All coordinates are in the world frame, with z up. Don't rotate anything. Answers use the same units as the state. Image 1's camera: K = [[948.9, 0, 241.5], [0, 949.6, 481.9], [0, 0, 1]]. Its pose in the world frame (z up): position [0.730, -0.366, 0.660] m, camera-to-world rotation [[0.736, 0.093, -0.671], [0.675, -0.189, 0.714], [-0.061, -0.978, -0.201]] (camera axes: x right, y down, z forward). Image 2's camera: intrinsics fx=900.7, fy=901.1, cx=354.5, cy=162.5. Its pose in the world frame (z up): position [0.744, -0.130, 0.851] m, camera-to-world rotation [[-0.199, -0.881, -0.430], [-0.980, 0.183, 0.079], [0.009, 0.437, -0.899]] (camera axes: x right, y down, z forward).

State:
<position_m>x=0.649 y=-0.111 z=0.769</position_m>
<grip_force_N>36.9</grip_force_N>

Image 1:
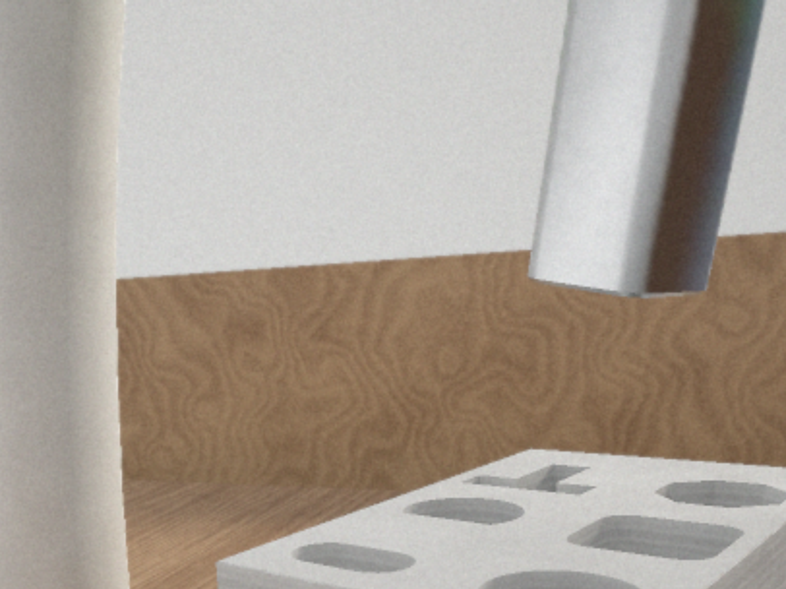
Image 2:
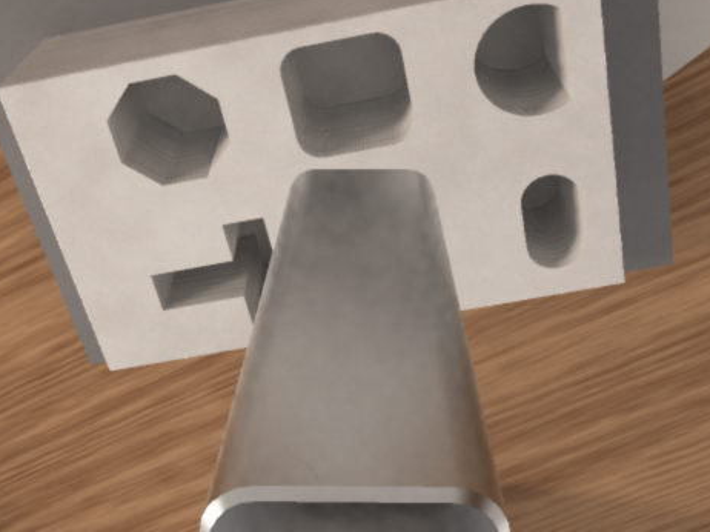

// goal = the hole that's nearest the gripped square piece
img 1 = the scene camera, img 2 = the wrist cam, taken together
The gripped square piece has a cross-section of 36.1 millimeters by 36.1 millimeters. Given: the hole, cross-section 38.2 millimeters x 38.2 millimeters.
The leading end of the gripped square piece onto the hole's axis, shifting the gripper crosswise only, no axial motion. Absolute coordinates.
x=0.661 y=-0.110 z=0.769
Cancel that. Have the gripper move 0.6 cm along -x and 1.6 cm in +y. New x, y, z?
x=0.643 y=-0.095 z=0.769
